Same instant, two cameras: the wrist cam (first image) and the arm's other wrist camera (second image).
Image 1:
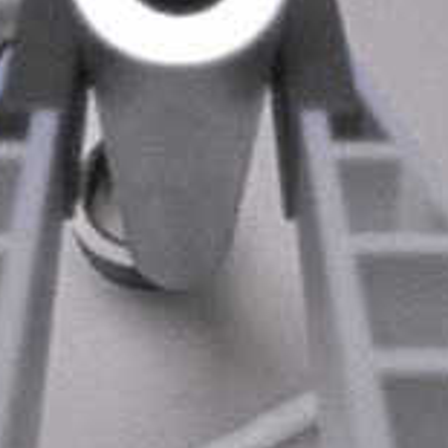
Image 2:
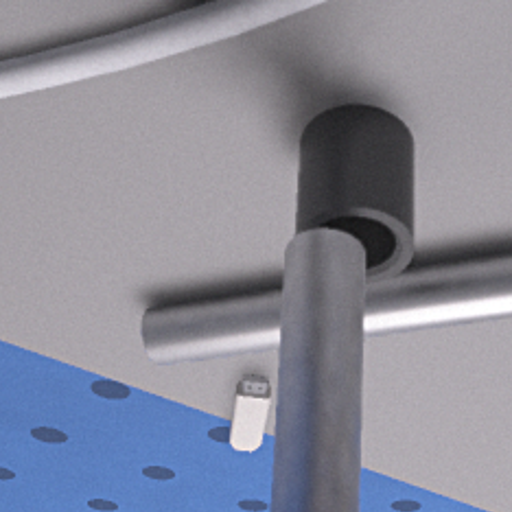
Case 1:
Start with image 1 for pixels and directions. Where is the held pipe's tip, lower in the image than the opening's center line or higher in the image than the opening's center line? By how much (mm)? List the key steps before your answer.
Tip at (179, 235), opening at (141, 186)
Gap along the axis ≈ 9.6 mm
Pushed straight in, it lands at (179, 246)
Its miss has a component of 60.7 px down in the image
Scale that way ≈ 6.29 px/mm
Offset = 60.7 / 6.29 = 9.7 mm
Answer: 9.7 mm lower

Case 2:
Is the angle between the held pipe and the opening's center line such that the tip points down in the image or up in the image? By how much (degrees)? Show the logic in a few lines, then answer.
Tip at (179, 235)
50 mm back along its center line: (179, 151)
If it were straight, that would be at (179, 151)
The difference has a component of 0.0 px up in the image
At about 8.73 px/mm, that's 0.0 / 8.73 = 0.0 mm
Its rear end leans asin(0.0 / 50) = 0° that way
Answer: 0°
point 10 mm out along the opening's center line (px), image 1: (139, 171)
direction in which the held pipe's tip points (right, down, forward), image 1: [0.00, 0.33, 0.95]
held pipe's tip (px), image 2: (325, 255)
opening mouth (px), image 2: (354, 248)
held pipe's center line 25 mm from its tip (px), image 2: (320, 366)
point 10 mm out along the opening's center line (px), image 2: (353, 288)
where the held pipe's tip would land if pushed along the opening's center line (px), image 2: (326, 215)

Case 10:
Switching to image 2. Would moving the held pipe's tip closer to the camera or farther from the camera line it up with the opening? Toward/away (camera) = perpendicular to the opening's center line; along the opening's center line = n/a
farther

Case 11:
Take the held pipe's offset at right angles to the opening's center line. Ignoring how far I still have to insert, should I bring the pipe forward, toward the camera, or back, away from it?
I should bring it back.
